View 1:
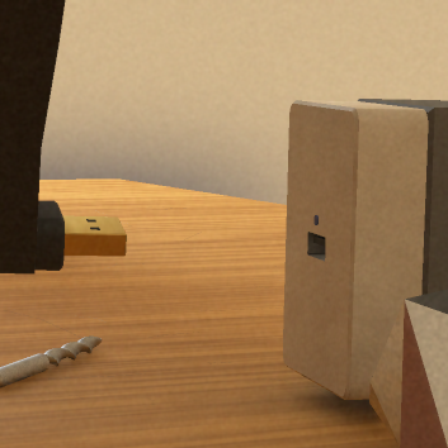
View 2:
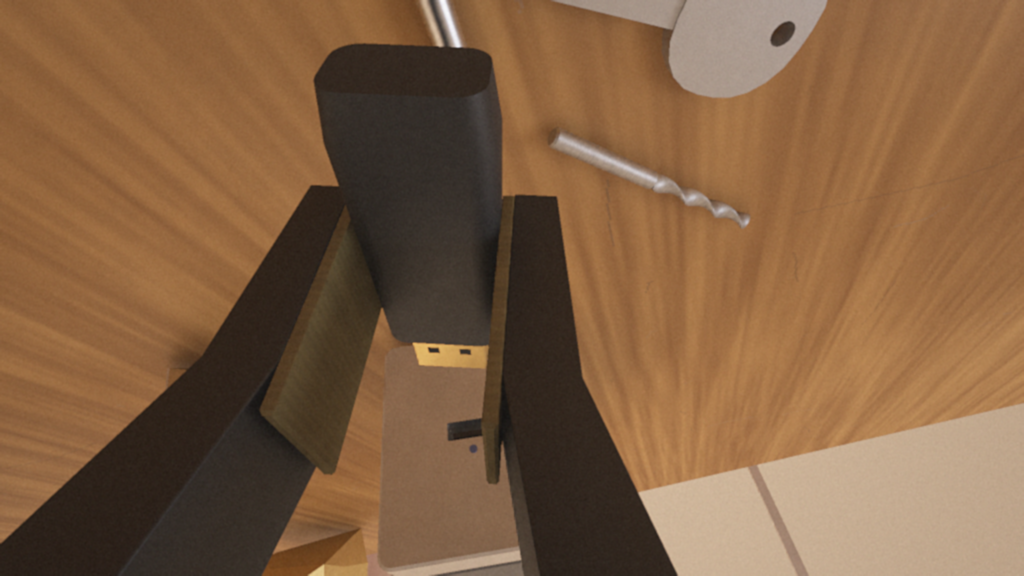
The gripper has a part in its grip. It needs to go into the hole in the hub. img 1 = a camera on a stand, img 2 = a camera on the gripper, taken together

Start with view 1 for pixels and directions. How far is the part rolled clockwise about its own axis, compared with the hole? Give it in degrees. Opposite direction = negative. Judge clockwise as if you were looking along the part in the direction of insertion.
11
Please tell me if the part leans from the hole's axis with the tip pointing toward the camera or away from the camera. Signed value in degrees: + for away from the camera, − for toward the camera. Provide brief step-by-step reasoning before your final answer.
If it were straight, the part would be seen about 78° from end-on
It's seen about 82° from end-on
Its back end leans 82 - 78 = 4° away from the camera, so its tip points toward the camera
=> -4
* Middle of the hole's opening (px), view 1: [316, 246]
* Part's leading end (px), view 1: [122, 236]
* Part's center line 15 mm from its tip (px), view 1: [44, 235]
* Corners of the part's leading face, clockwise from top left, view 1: [118, 216], [127, 234], [125, 256], [117, 238]
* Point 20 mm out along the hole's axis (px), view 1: [217, 246]
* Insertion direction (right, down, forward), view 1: [0.96, -0.02, 0.28]
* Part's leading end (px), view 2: [454, 356]
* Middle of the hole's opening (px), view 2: [471, 428]
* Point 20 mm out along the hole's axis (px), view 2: [461, 393]
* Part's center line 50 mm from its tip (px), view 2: [409, 87]
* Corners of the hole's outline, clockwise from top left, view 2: [446, 423], [494, 415], [497, 433], [447, 441]
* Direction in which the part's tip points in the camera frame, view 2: [-0.02, 0.62, 0.78]
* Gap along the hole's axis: 38.7 mm
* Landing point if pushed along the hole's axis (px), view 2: [476, 434]
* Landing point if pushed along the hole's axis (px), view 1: [315, 236]
